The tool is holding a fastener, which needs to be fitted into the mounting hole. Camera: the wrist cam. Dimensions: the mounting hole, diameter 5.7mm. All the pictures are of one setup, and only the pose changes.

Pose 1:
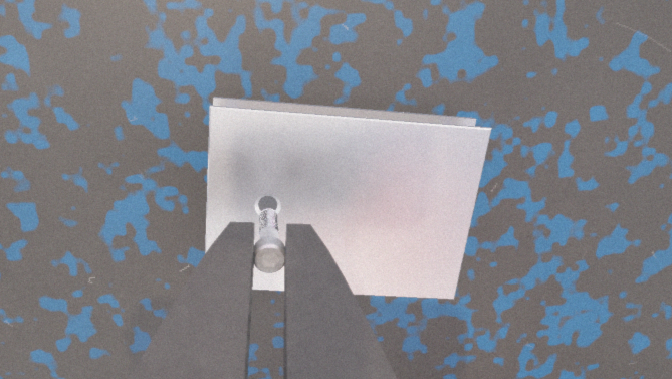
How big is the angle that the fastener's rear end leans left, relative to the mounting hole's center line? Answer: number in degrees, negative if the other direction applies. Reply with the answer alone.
0
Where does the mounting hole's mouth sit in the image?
[267, 206]

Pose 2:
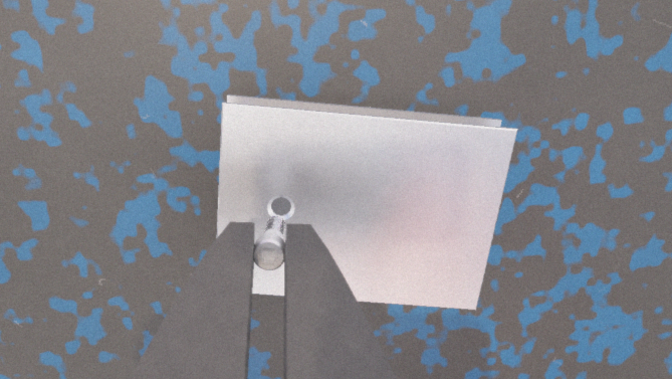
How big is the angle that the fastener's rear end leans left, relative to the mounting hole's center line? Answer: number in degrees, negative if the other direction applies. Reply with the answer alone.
3
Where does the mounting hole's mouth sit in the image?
[281, 207]

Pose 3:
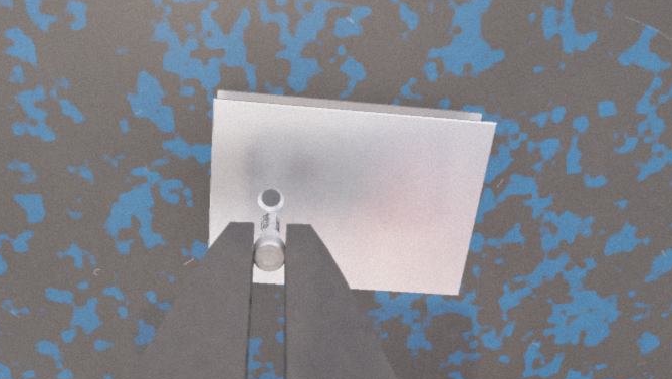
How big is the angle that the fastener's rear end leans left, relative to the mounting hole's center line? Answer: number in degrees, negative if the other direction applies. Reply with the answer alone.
0
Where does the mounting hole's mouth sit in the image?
[271, 199]
